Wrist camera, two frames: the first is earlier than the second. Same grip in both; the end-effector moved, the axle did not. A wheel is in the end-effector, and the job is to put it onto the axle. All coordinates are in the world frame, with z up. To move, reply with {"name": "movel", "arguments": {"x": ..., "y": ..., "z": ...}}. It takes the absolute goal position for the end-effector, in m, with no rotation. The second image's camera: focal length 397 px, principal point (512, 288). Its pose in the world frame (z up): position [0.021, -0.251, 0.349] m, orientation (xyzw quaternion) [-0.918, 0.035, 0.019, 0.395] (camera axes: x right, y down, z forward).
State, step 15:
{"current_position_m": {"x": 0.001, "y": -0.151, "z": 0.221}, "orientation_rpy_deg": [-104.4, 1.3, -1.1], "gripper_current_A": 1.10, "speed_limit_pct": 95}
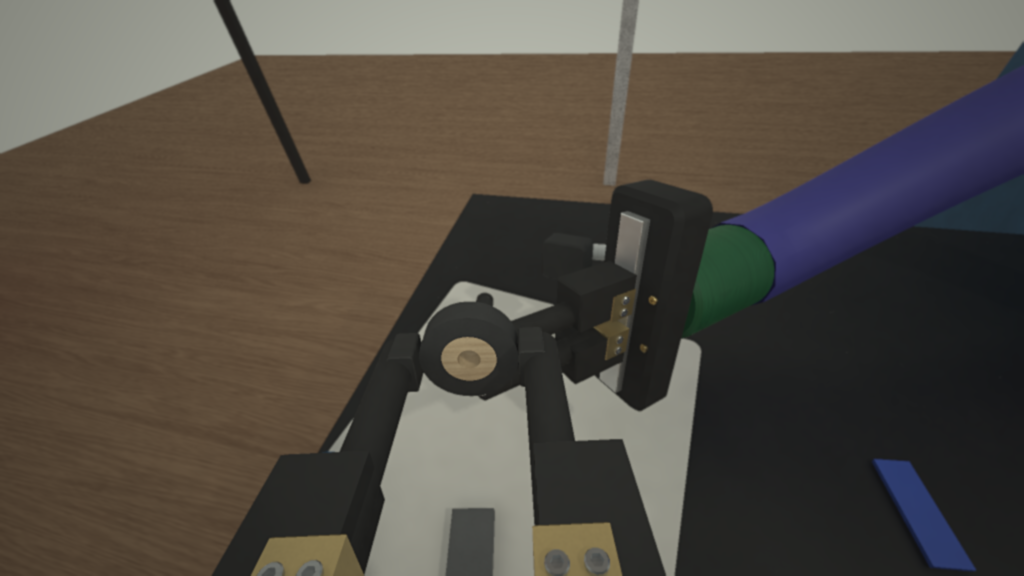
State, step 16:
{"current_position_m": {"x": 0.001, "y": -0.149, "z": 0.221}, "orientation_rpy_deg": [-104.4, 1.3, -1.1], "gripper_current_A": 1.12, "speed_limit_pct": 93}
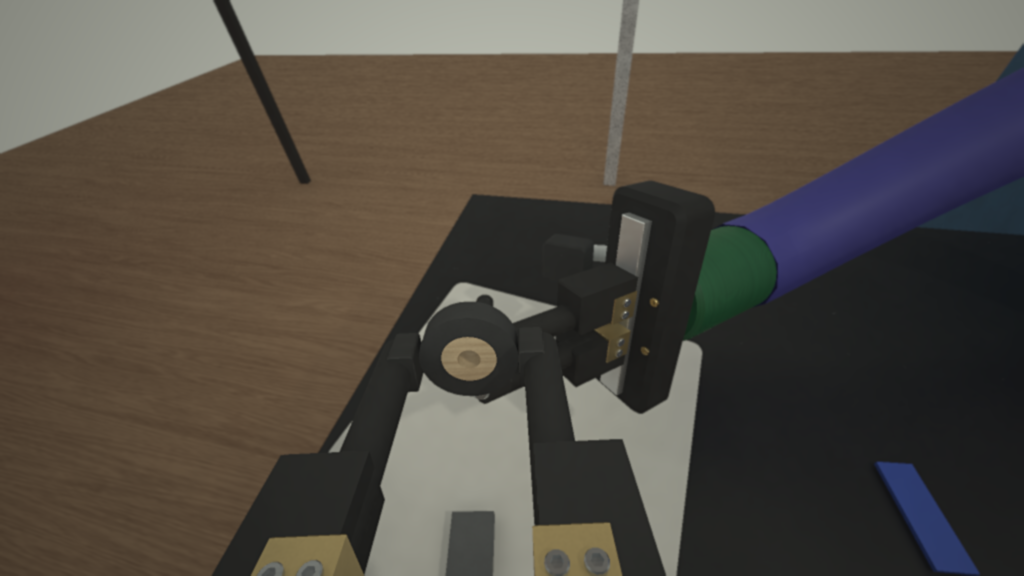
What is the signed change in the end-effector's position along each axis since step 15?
{"x": 0.000, "y": 0.002, "z": 0.000}
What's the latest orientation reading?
[-104.4, 1.3, -1.1]
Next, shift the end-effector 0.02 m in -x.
{"name": "movel", "arguments": {"x": -0.019, "y": -0.149, "z": 0.221}}
